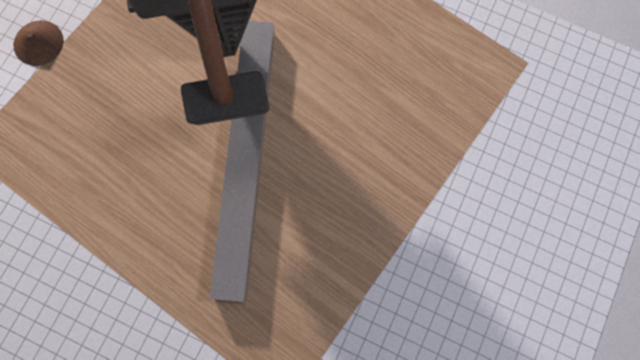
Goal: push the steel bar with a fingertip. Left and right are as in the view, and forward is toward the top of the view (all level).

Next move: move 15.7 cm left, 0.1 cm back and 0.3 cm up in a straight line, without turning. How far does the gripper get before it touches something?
All the way
